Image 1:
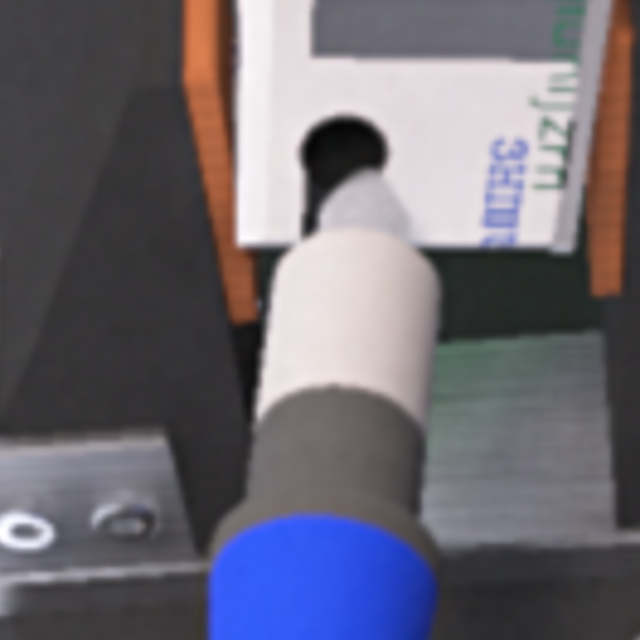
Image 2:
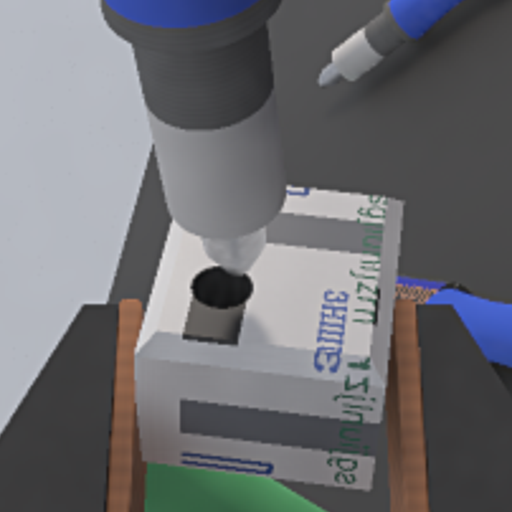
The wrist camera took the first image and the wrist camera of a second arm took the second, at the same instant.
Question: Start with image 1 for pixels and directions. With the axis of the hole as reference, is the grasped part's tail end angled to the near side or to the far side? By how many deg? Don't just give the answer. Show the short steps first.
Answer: If it were straight, the grasped part would be seen about 36° from end-on
It's seen about 43° from end-on
Its tail end leans 43 - 36 = 7° to the far side, so its tip points to the near side
=> 7° to the far side
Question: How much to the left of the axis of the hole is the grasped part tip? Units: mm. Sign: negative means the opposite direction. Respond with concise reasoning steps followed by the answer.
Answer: Tip at (369, 185), hole at (343, 153)
Gap along the axis ≈ 2.9 mm
Pushed straight in, it lands at (367, 155)
Its miss has a component of 23.1 px right
Scale that way ≈ 16.25 px/mm
Offset = 23.1 / 16.25 = 1.4 mm
=> -1.4
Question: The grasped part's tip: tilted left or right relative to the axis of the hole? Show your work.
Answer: Tip at (369, 185)
30 mm back along its center line: (325, 576)
If it were straight, that would be at (391, 532)
The difference has a component of 68.5 px left
At about 18.2 px/mm, that's 68.5 / 18.2 = 3.8 mm
Its tail end leans asin(3.8 / 30) = 7° that way, so its tip points right
=> Right
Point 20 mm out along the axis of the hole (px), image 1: (356, 371)
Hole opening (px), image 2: (222, 286)
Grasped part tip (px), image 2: (238, 264)
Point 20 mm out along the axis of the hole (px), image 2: (224, 101)
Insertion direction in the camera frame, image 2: [-0.04, 0.70, 0.72]
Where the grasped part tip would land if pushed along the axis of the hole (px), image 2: (237, 289)
